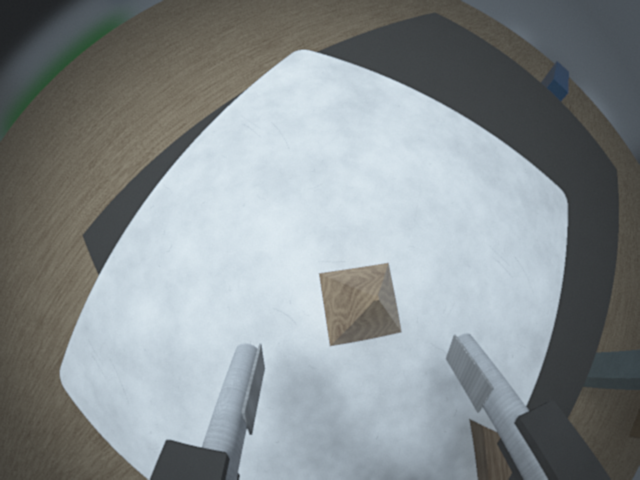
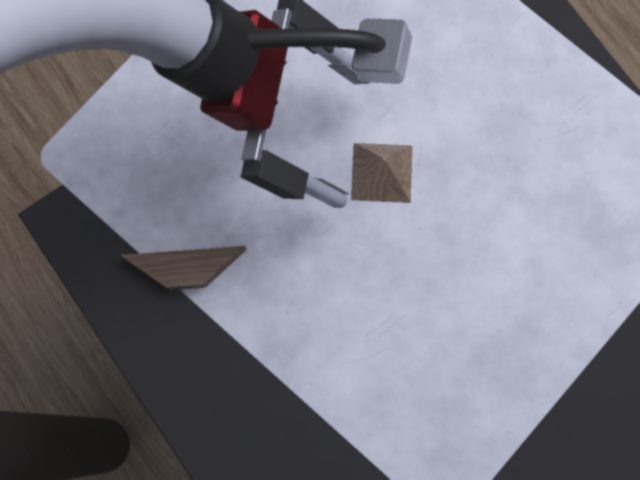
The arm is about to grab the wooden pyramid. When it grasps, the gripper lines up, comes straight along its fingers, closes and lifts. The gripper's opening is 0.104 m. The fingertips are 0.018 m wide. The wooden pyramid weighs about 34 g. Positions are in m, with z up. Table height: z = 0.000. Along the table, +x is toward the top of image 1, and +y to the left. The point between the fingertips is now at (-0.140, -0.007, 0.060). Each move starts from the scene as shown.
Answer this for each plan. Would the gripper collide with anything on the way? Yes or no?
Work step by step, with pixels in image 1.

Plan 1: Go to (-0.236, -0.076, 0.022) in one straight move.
Path of the gripper's tip: (362, 356) to (438, 455)
Height above the table: 0.060 m to 0.022 m
After 0.108 m, a finger hits the trapezoidal block at (483, 435).
Answer: Yes

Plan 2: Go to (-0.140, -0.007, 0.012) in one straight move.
Path of the gripper's tip: (362, 356) to (349, 347)
Height above the table: 0.060 m to 0.012 m
Nothing is in the way.
Answer: No
